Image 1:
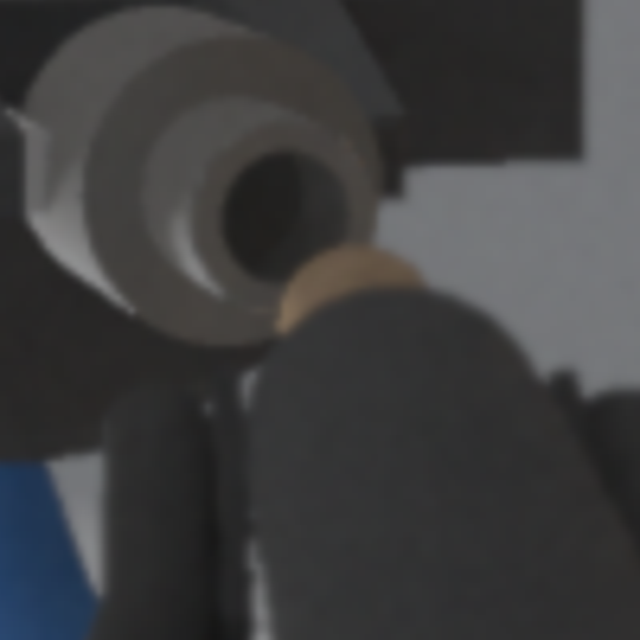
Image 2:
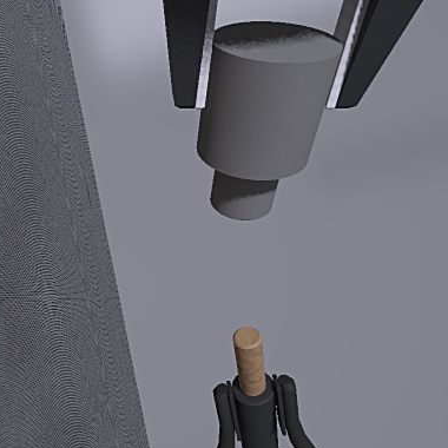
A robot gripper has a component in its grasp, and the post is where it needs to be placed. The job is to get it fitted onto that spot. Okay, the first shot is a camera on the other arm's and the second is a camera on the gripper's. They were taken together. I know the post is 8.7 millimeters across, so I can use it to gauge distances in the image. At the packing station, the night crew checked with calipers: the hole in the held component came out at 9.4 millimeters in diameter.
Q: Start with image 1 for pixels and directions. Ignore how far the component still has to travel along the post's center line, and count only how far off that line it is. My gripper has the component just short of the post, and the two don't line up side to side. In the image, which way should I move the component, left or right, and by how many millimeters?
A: Right, 2 mm
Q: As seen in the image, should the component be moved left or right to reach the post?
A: Right
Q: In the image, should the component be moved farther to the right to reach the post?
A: Yes
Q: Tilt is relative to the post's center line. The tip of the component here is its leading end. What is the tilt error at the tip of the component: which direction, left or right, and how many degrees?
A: Right, 15°
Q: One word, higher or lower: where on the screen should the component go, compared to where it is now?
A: higher
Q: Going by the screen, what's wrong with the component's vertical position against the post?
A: It's low
